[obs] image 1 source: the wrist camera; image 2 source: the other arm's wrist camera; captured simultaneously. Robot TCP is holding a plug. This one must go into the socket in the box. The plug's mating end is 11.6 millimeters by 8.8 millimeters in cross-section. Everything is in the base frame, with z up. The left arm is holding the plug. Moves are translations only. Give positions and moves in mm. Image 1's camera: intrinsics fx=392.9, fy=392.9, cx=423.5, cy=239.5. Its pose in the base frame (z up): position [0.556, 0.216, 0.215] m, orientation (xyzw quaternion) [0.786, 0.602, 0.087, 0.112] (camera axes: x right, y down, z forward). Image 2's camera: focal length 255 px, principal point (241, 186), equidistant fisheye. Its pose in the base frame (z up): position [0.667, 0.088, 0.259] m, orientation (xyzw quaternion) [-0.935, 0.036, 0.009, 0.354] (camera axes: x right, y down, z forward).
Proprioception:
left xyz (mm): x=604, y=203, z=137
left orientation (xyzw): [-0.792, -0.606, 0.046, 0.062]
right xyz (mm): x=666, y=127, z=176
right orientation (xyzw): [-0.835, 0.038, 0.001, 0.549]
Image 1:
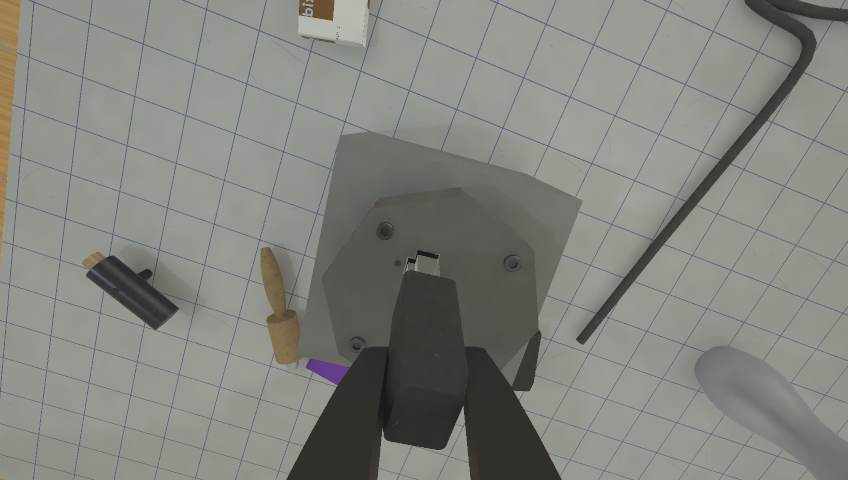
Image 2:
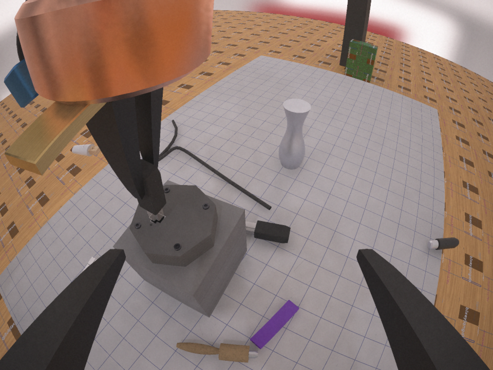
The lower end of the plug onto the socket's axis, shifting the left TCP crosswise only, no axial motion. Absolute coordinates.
x=604, y=203, z=137
